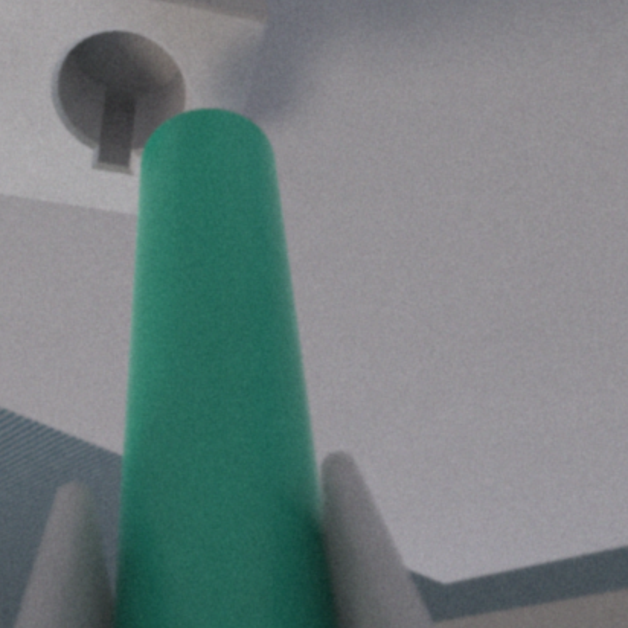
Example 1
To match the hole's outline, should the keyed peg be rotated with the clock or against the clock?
with

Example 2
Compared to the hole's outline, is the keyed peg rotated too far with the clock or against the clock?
against

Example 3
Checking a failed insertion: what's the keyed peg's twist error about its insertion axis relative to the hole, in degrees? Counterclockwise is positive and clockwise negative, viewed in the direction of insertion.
17°

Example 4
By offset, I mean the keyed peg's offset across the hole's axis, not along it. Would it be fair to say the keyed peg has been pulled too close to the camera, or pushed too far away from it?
pushed

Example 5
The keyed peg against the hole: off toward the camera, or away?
away

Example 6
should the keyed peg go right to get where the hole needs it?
no
